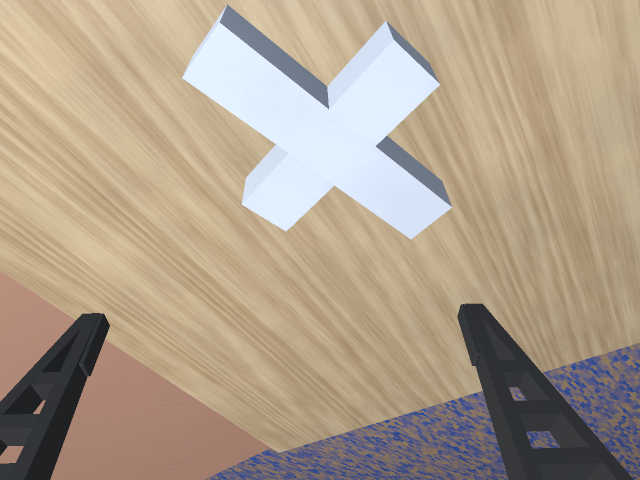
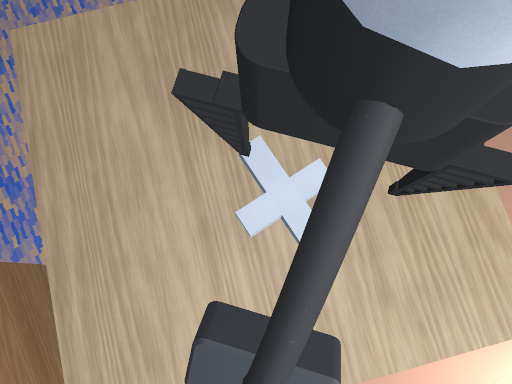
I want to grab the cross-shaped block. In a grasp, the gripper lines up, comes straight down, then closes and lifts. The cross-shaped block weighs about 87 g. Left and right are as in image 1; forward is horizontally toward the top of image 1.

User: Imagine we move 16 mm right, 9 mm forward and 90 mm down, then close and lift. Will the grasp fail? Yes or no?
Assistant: No
